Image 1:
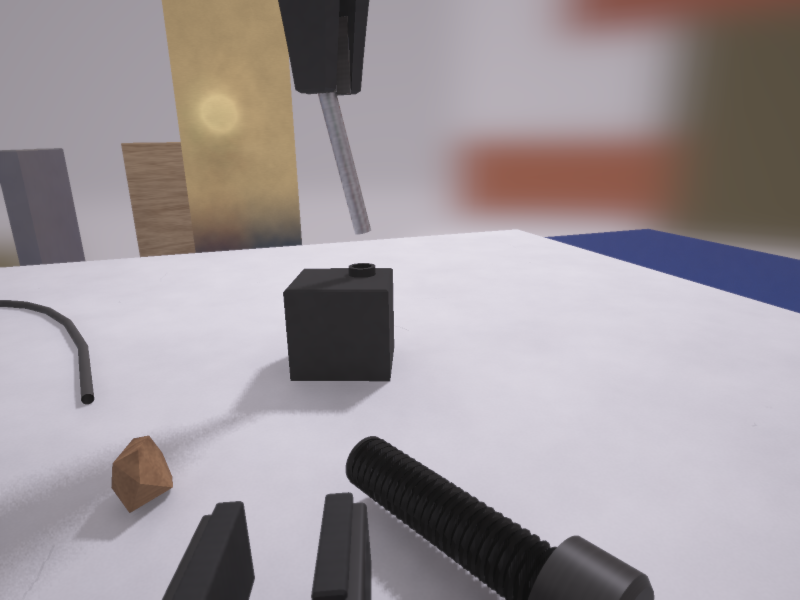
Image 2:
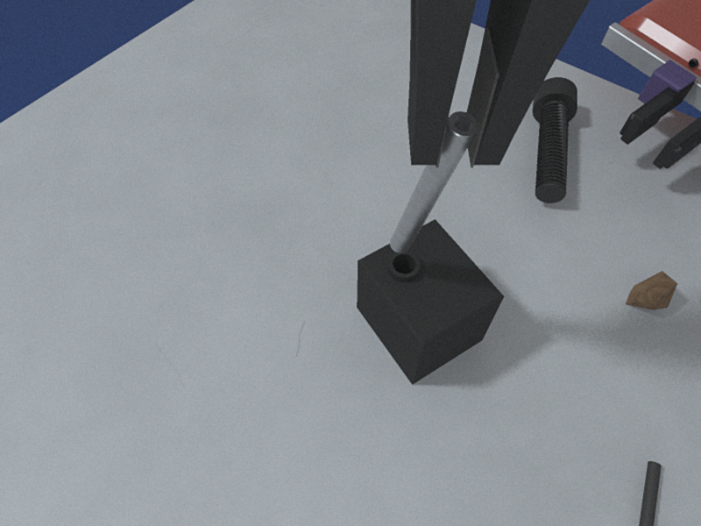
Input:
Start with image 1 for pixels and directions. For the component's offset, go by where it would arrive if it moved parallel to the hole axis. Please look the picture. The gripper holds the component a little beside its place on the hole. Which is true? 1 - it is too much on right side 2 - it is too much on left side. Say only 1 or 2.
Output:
1
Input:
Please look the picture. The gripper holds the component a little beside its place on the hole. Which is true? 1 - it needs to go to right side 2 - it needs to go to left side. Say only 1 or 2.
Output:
2
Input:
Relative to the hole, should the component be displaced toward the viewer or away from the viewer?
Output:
Toward the viewer
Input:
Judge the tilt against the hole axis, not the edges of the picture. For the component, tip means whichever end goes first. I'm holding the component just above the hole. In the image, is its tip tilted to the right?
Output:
Yes
